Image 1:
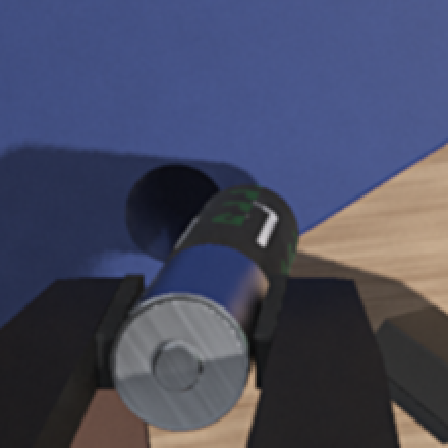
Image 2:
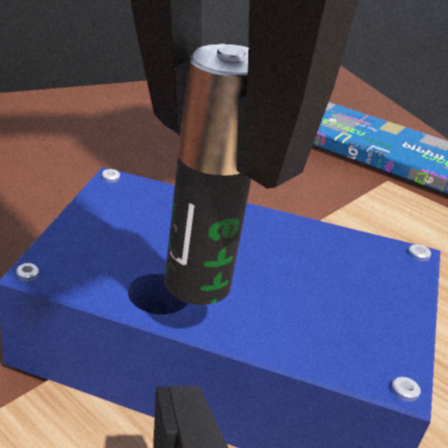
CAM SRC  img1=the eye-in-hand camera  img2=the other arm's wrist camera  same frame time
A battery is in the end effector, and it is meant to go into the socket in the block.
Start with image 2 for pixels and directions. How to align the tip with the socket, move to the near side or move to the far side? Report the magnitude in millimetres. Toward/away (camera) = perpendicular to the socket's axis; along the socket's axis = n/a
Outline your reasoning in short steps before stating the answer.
Image 2: tip at (197, 284), socket at (158, 293)
Image 1: tip at (247, 234), socket at (175, 214)
Let g be the gap along the axis, d the offset away from image 2's camera, and s the offset to the right in image 2
s ≈ 8.3 mm
In image 2 it looks 2.9 mm out along the axis: 0.77 g + 0.64 d - 0.02 s = 2.9
In image 1 it looks 9.6 mm across the axis (right is positive): -1.0 d + 0.1 s = 9.6
Solving: g = 11.3 mm, d = -8.8 mm
=> 8.8 mm to the far side
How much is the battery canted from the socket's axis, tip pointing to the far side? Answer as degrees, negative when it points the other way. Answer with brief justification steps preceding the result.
Tip at (197, 284)
50 mm back along its center line: (230, 57)
If it were straight, that would be at (230, 57)
The difference has a component of 0.0 px to the near side
At about 2.11 px/mm, that's 0.0 / 2.11 = 0.0 mm
Its back end leans asin(0.0 / 50) = 0° that way
=> 0
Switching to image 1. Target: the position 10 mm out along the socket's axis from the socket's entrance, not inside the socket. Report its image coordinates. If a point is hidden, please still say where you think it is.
(161, 231)
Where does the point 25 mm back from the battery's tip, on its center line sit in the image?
(218, 289)
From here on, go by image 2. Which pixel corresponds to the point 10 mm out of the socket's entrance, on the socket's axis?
(162, 260)
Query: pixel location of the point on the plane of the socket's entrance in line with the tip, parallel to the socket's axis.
(191, 323)
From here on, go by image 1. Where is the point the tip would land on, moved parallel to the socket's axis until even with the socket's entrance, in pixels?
(258, 214)
